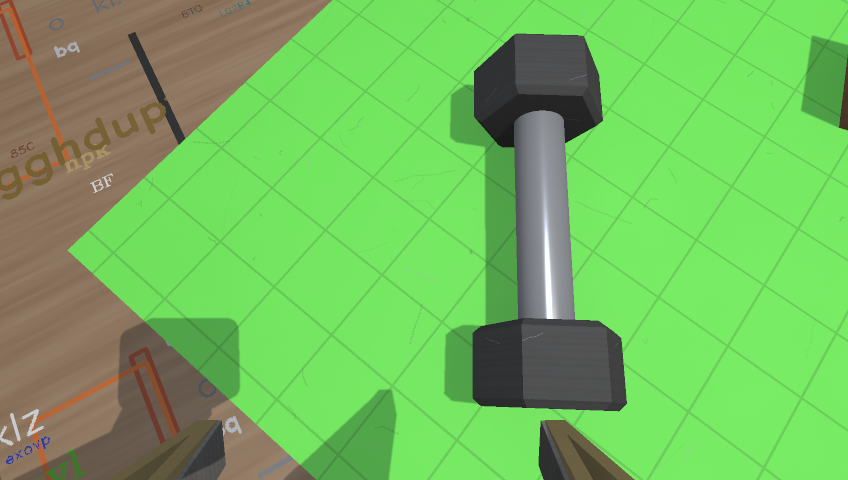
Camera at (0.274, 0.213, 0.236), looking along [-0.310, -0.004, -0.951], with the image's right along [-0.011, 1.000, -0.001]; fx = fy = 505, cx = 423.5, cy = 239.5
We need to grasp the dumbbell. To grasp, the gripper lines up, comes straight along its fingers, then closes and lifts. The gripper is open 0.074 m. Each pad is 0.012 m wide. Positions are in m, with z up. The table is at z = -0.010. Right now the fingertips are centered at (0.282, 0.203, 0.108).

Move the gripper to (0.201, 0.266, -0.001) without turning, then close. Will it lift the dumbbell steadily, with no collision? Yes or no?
Yes

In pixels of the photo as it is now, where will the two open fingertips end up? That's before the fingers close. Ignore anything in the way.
(458, 250) and (609, 250)

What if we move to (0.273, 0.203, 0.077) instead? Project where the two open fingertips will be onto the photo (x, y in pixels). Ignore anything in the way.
(267, 400) and (514, 400)

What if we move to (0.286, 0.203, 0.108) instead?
(222, 457) and (540, 457)
